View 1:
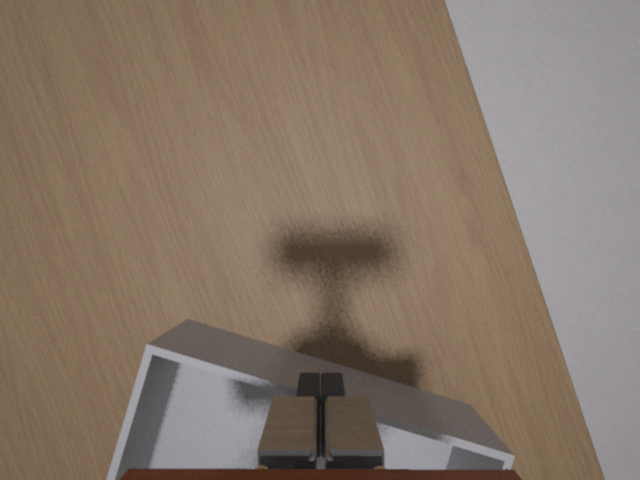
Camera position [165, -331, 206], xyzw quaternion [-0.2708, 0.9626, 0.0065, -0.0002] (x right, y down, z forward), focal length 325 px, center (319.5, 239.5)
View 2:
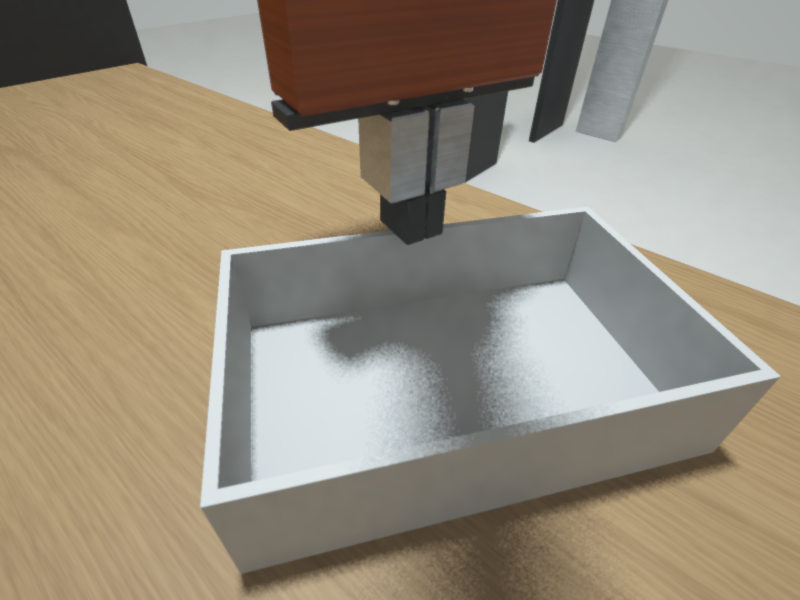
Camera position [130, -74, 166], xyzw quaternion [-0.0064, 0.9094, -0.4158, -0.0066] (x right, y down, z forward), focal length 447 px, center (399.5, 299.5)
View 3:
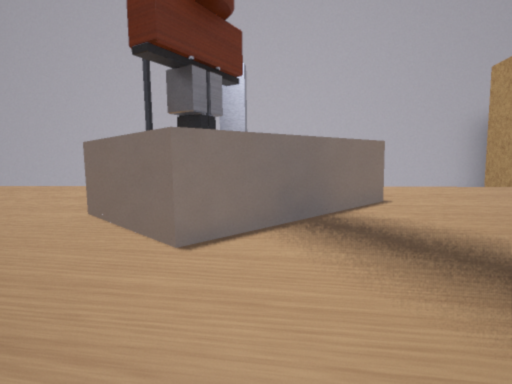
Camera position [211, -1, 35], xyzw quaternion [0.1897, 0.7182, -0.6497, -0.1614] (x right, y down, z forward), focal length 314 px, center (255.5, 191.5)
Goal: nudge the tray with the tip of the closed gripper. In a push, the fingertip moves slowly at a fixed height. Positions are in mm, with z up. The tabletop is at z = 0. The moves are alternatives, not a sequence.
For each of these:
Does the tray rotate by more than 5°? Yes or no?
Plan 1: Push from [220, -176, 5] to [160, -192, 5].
No
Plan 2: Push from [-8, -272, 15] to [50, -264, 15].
Yes
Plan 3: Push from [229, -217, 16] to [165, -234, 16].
Yes
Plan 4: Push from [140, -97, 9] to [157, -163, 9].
Yes
